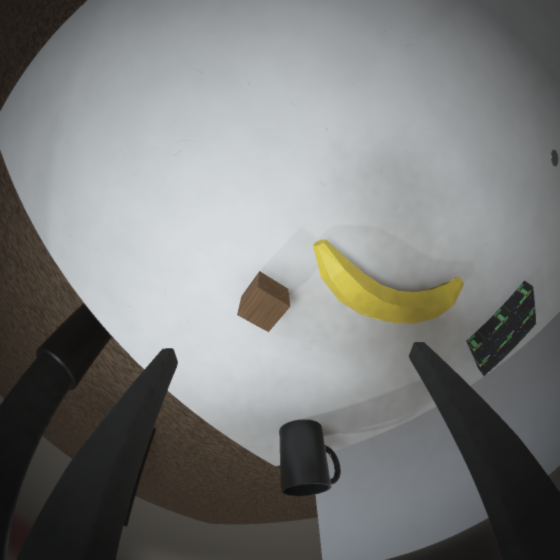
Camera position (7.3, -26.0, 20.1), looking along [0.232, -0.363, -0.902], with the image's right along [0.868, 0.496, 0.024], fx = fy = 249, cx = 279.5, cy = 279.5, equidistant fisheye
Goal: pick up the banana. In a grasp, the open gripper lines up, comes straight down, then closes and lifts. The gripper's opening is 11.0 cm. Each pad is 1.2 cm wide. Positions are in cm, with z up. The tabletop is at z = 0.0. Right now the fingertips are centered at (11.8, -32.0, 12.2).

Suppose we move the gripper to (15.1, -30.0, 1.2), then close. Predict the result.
It slips out of the fingers as they lift.

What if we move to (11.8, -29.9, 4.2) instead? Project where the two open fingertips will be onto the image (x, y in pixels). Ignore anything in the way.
(223, 255) and (379, 255)

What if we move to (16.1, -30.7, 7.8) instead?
(271, 319) and (430, 312)

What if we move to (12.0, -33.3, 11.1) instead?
(179, 358) and (388, 354)

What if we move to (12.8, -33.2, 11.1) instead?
(192, 362) and (398, 356)

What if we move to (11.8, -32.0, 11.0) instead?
(183, 339) and (401, 334)

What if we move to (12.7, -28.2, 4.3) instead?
(245, 240) and (400, 243)

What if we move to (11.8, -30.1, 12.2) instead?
(187, 327) and (437, 319)

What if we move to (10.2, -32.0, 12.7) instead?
(139, 346) and (392, 345)
